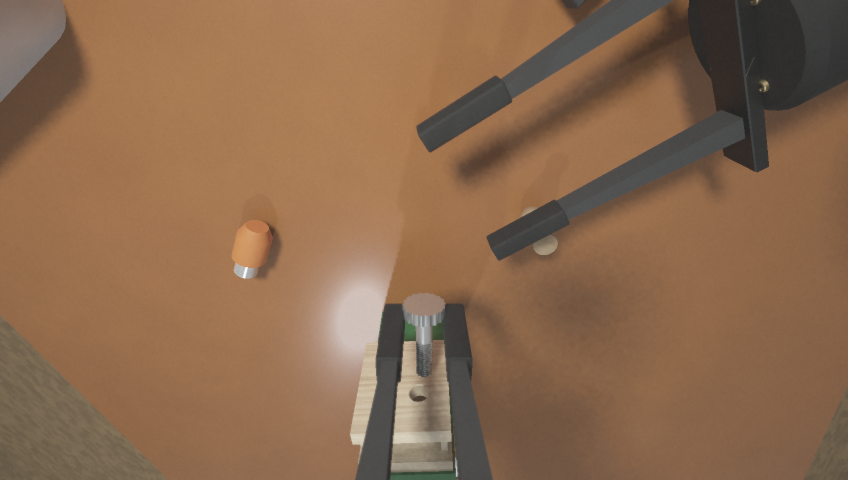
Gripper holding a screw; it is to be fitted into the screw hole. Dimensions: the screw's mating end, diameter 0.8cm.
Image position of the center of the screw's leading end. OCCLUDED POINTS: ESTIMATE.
[424, 372]

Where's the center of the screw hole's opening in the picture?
[418, 392]

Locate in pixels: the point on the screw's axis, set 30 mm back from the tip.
[424, 320]

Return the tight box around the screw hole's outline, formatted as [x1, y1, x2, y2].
[409, 385, 428, 401]

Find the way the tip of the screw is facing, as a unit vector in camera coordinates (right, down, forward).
[0.00, 0.92, 0.40]

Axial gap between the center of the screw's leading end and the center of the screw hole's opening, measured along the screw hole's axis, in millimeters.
8 mm

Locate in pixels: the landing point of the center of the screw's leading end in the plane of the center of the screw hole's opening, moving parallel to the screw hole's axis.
[425, 382]

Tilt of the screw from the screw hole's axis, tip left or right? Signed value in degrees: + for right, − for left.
-4

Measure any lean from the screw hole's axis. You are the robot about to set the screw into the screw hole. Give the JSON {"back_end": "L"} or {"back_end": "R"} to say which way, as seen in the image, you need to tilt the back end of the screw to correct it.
{"back_end": "L"}

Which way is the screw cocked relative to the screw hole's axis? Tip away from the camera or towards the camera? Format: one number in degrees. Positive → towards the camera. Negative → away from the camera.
+7

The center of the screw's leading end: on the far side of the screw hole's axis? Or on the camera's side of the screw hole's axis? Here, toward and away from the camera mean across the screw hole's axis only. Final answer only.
far side

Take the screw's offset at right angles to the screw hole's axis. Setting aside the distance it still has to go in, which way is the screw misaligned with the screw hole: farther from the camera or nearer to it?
Farther
